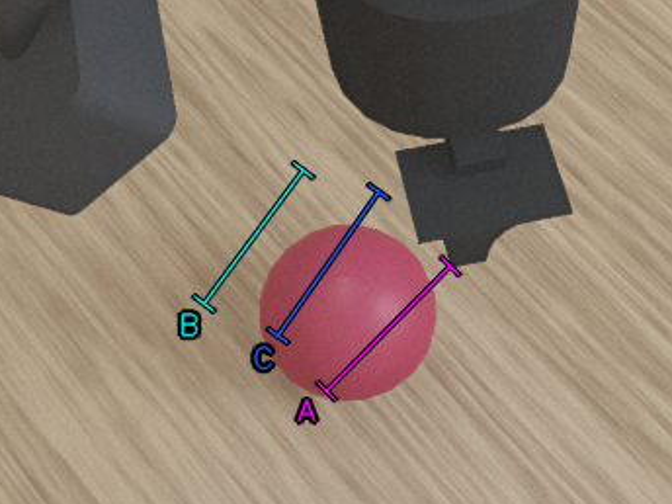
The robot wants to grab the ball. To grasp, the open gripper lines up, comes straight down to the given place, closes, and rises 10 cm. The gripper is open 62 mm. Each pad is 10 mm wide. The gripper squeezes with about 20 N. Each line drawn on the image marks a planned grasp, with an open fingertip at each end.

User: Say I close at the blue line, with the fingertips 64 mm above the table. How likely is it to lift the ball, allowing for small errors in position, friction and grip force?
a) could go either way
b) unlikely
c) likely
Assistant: b
